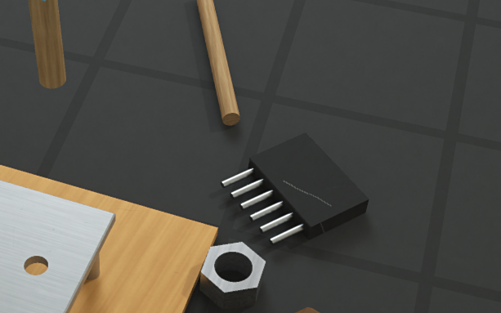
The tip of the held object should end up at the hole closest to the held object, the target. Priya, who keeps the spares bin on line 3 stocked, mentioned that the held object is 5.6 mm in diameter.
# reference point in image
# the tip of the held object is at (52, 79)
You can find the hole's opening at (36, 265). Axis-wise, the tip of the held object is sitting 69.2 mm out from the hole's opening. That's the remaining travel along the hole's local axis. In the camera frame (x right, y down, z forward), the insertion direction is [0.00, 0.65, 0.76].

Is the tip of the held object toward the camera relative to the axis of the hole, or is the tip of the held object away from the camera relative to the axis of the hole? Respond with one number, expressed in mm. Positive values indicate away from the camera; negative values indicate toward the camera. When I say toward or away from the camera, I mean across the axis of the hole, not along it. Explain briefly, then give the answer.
Tip at (52, 79), hole at (36, 265)
Gap along the axis ≈ 69.2 mm
Pushed straight in, it lands at (67, 277)
Its miss has a component of 15.3 px toward the camera
Scale that way ≈ 3.11 px/mm
Offset = 15.3 / 3.11 = 4.9 mm
Answer: -4.9

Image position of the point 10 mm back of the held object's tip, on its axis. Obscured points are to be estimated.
(48, 42)

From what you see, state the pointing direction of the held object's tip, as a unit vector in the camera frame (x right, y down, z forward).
[0.04, 0.65, 0.76]

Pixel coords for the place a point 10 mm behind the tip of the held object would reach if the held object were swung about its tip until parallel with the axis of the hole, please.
(50, 42)
